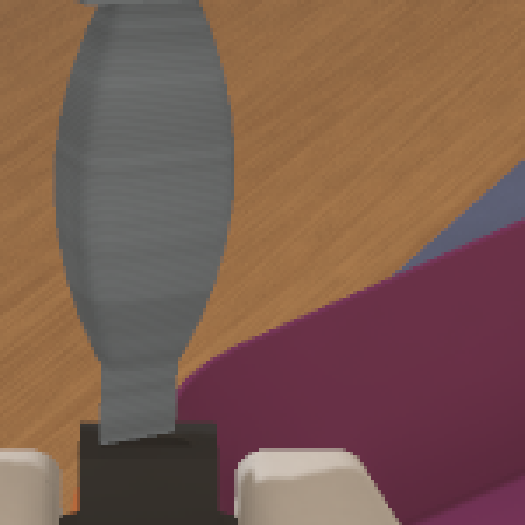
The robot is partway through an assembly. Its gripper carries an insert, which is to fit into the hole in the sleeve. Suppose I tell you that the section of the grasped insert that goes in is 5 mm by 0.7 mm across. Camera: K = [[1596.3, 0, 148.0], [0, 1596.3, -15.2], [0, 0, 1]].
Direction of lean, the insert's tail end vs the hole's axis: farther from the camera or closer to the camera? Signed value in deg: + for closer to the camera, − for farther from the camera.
-6.0
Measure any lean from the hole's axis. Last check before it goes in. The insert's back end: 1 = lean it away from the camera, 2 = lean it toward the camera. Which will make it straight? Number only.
2
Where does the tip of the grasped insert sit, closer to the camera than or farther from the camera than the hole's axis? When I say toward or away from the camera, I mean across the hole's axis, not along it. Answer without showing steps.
Closer
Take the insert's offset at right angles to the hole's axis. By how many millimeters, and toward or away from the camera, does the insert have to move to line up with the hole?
2 mm away from the camera.
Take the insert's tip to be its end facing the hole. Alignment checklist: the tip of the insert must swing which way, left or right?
right
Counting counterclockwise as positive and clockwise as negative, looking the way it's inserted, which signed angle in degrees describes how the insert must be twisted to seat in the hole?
-25.2°
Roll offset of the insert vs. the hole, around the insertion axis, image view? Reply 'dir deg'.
ccw 25.2
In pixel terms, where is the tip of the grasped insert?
(135, 435)
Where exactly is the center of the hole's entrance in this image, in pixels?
(148, 439)
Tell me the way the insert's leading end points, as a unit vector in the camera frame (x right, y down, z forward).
[-0.03, 0.99, 0.16]
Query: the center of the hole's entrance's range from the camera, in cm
10.1 cm
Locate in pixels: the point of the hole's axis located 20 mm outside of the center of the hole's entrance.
(148, 131)
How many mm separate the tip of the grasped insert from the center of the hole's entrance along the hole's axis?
1 mm
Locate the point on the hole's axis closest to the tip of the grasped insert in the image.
(148, 419)
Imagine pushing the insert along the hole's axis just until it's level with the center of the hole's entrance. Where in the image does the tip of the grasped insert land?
(135, 456)
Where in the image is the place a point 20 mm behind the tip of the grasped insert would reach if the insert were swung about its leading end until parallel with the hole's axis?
(134, 120)
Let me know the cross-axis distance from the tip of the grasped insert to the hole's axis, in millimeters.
2 mm
